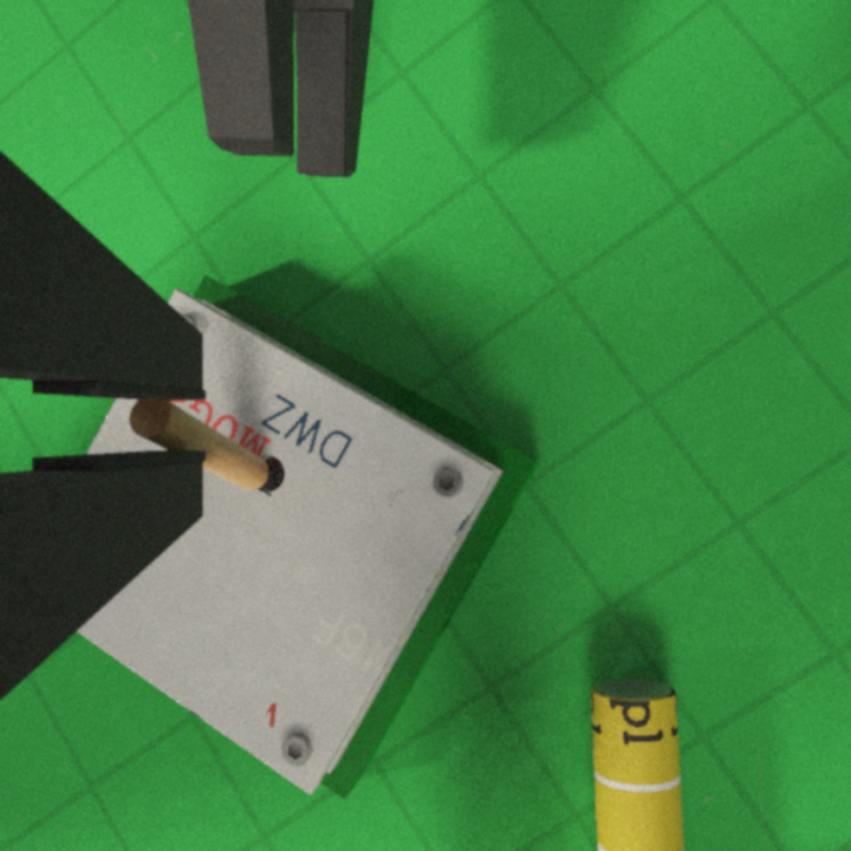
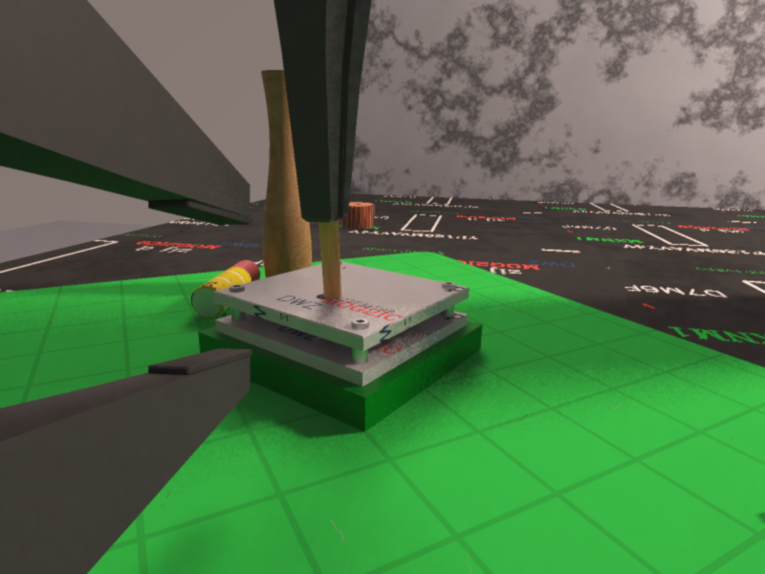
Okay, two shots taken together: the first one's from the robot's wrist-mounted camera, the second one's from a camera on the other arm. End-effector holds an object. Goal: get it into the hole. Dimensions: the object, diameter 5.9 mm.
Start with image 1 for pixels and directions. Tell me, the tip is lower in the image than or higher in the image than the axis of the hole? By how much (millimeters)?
0.1 mm higher

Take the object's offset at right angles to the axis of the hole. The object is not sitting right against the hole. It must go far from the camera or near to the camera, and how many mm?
Near to the camera, by 2.4 mm.

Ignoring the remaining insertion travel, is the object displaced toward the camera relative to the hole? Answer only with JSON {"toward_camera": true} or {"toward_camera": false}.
{"toward_camera": false}

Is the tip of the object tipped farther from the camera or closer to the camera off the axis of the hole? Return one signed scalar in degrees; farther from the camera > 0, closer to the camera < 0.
-0.4

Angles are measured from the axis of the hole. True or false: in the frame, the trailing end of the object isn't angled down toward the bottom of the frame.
True

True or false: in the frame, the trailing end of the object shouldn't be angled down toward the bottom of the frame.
False
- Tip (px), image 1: (252, 473)
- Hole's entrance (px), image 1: (267, 473)
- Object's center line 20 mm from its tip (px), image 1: (198, 442)
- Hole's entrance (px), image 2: (325, 296)
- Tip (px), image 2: (332, 294)
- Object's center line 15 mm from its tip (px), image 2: (330, 253)
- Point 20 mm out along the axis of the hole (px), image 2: (324, 236)
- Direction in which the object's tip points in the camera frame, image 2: [0.00, 0.88, 0.48]
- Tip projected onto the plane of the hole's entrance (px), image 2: (332, 297)
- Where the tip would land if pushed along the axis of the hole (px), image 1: (253, 473)
